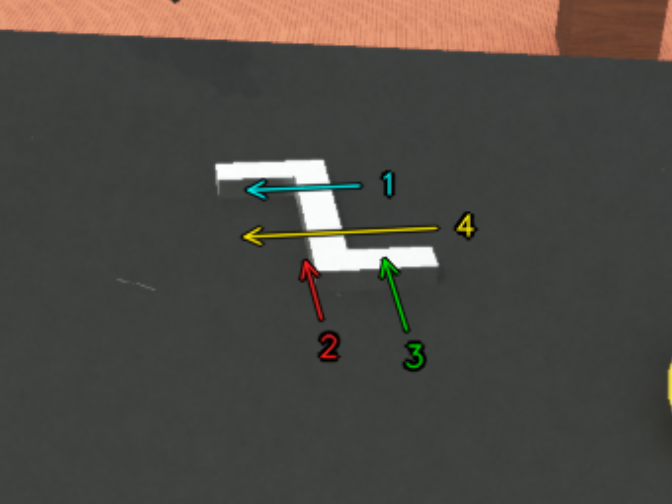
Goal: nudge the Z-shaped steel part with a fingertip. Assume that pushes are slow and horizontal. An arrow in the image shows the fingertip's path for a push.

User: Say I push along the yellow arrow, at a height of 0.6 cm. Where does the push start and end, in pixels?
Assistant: From (436, 228) to (244, 236)

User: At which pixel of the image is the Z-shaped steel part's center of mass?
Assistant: (319, 221)

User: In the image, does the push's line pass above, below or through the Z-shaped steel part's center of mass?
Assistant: Below it

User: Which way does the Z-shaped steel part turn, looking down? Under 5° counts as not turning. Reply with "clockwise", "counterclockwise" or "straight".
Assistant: clockwise
